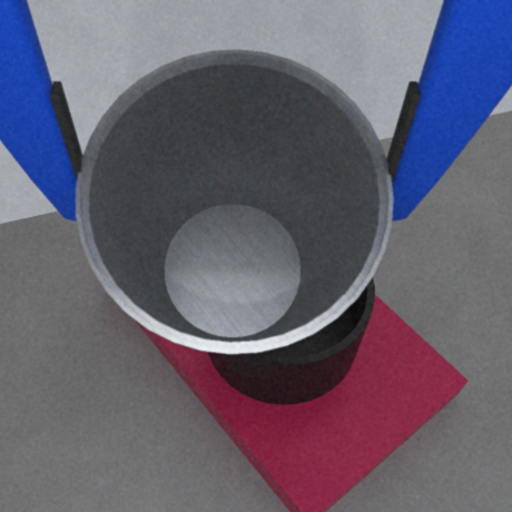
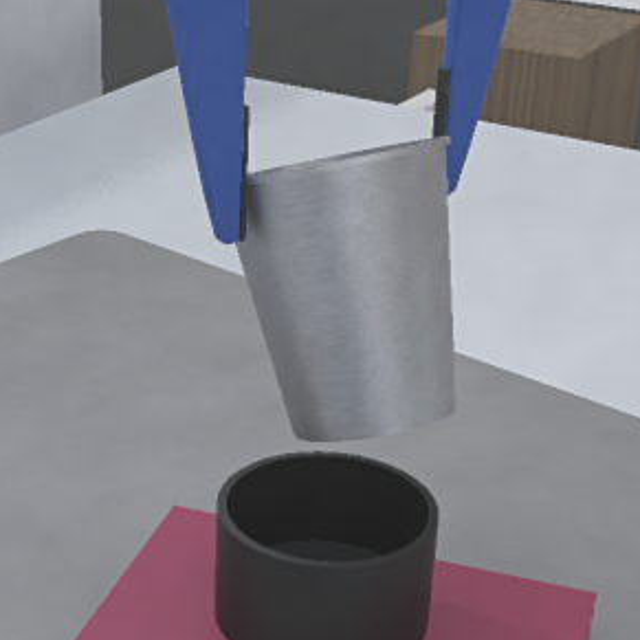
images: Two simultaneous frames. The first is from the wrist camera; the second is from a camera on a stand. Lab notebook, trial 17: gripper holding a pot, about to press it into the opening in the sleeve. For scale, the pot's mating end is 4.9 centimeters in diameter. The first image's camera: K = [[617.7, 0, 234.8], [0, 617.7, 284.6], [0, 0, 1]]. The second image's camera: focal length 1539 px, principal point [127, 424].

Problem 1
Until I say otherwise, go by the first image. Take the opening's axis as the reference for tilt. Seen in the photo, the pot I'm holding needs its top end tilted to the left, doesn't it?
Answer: Yes
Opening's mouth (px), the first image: [287, 284]
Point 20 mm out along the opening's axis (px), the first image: [291, 254]
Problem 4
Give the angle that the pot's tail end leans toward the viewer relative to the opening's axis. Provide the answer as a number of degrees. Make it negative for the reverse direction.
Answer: 21
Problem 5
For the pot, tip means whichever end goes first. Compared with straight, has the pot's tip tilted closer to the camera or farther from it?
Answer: Farther from the camera.
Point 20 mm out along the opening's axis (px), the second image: [330, 447]
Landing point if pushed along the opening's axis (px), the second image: [369, 478]
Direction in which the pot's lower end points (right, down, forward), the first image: [-0.01, 0.19, 0.98]
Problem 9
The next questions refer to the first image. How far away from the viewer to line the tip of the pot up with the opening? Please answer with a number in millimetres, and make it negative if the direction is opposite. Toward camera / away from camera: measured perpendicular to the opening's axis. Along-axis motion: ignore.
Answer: 8.3
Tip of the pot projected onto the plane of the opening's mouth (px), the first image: [232, 299]
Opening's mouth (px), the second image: [327, 505]
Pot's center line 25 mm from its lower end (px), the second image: [360, 340]
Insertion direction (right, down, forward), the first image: [0.00, 0.53, 0.85]
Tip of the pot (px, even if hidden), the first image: [232, 269]
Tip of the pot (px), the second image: [374, 420]
